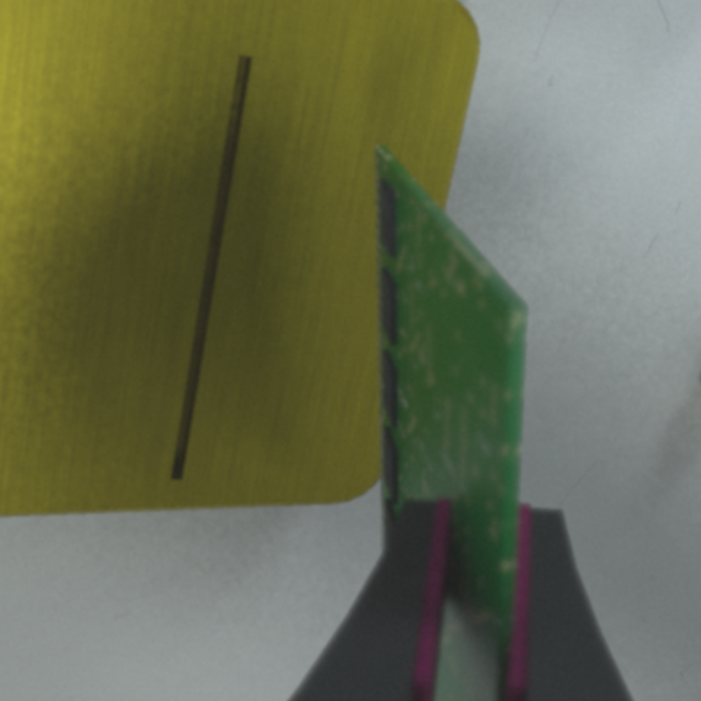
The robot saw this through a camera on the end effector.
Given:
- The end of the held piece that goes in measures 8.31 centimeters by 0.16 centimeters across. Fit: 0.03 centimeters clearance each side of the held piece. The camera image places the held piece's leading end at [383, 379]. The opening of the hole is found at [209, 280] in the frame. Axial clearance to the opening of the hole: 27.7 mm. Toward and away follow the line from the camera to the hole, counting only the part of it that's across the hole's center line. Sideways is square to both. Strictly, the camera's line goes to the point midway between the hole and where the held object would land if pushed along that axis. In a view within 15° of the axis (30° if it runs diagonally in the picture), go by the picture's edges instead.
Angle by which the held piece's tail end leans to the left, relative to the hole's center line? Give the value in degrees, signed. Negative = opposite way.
7

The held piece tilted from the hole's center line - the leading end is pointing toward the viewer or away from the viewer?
away

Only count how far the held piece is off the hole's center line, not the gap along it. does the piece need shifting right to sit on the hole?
no

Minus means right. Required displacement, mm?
18.1 mm

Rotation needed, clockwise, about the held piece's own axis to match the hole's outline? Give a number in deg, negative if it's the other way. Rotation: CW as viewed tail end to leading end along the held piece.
13

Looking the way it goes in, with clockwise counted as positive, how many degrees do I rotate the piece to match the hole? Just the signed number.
+13

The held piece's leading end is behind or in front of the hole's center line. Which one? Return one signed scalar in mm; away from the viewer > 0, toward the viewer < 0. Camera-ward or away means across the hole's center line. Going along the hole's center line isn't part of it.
20.7

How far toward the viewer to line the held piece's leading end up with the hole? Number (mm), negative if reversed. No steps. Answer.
20.7
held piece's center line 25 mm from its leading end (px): [412, 454]
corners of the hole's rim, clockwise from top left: [238, 61], [251, 64], [183, 473], [171, 473]
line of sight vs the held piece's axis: 29 degrees
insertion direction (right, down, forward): [-0.43, -0.31, 0.85]
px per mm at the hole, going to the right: 5.6
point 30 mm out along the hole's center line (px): [233, 343]
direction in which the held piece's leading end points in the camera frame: [-0.32, -0.32, 0.89]
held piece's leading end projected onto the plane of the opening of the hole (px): [342, 320]
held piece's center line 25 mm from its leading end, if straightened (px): [432, 450]
